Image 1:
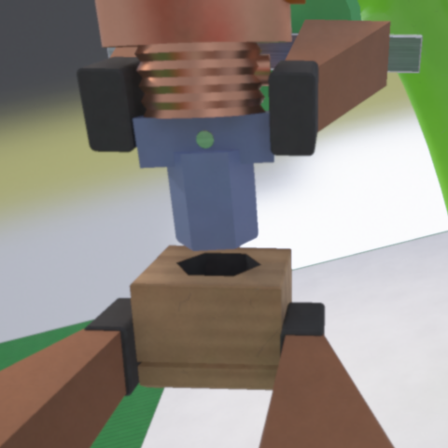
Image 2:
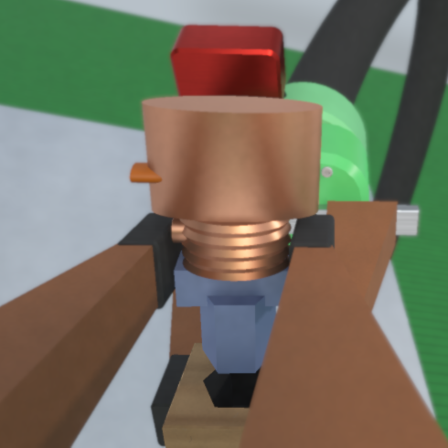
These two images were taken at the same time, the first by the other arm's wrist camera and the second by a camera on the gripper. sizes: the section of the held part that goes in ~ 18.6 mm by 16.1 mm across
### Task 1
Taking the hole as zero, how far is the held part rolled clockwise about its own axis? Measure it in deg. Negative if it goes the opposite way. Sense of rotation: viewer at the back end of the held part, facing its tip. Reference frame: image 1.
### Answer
-5.5
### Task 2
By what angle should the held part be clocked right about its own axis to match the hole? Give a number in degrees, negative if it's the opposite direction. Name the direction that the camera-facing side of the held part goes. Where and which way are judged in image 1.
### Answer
-5.5
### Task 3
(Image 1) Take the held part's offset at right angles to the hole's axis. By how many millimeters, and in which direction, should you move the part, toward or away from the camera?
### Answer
3.3 mm away from the camera
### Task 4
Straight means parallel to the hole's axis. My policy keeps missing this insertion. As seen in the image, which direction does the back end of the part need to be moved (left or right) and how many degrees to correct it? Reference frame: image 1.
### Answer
Right, 2.9 degrees
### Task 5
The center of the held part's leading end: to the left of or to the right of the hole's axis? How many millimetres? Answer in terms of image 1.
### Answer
right, 0.1 mm
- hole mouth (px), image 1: (218, 263)
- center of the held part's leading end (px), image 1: (218, 240)
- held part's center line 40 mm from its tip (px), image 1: (198, 49)
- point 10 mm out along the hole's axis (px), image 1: (216, 222)
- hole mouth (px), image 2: (242, 381)
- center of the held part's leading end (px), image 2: (239, 351)
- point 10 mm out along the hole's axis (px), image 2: (239, 350)
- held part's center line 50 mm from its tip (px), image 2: (235, 173)
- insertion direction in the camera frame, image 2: [0.00, 0.92, 0.40]
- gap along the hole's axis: 6.7 mm
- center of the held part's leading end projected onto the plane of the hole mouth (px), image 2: (241, 372)
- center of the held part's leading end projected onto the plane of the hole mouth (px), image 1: (219, 268)
